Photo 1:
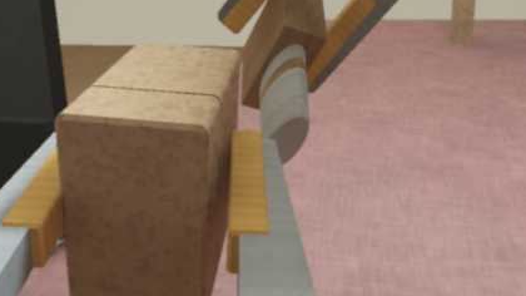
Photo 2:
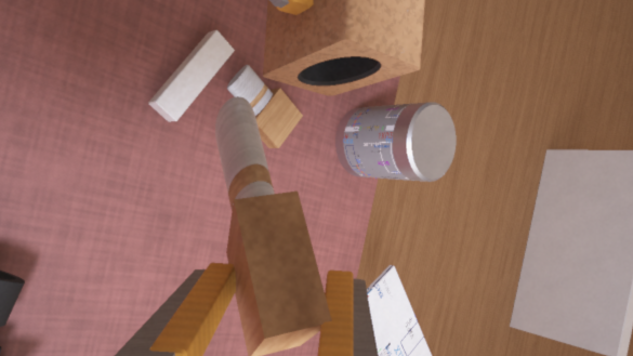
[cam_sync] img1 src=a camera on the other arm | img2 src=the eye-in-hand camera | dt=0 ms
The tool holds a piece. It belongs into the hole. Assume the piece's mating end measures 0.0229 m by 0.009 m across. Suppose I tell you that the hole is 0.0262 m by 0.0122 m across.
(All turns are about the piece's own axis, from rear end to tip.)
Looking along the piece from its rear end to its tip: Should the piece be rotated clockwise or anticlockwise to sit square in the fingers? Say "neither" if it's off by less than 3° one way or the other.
anticlockwise
